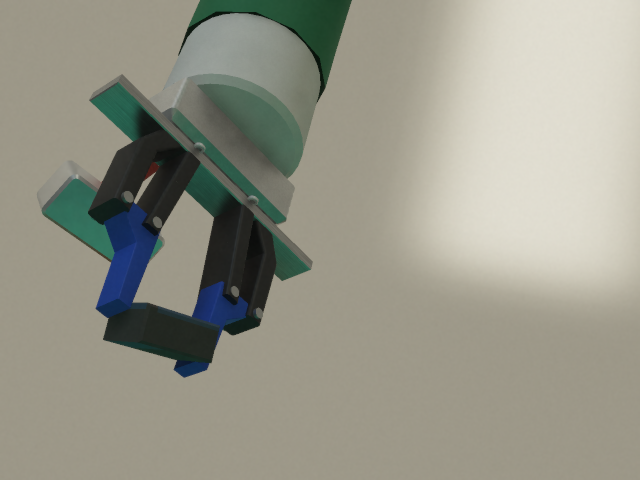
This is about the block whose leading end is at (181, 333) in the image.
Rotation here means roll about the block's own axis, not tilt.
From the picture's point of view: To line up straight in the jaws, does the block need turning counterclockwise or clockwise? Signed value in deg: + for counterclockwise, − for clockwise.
-20
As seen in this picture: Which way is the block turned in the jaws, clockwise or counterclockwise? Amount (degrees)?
20° counterclockwise
